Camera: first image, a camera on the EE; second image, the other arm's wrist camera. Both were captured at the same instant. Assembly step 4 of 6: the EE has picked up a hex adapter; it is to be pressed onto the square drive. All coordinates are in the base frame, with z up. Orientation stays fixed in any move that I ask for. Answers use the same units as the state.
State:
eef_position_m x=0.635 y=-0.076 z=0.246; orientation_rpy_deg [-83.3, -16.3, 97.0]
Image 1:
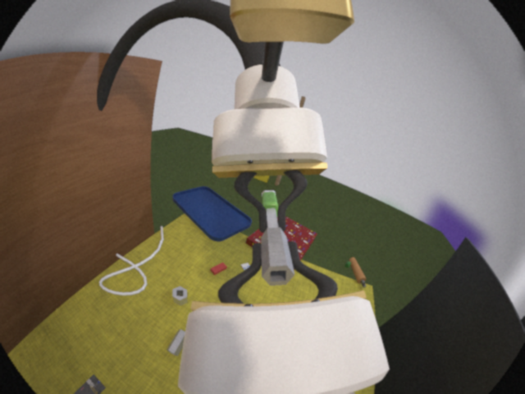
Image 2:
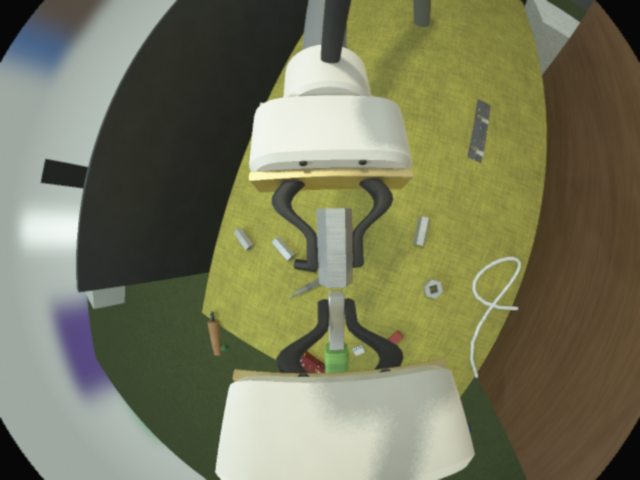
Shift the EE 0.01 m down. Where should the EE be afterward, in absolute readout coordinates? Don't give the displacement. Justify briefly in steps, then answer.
Now at x=0.635 y=-0.076 z=0.246
Move by x=0.000 y=0.000 z=-0.010
x: 0.635 + 0.000 = 0.635
y: -0.076 + 0.000 = -0.076
z: 0.246 - 0.010 = 0.236
So: x=0.635 y=-0.076 z=0.236
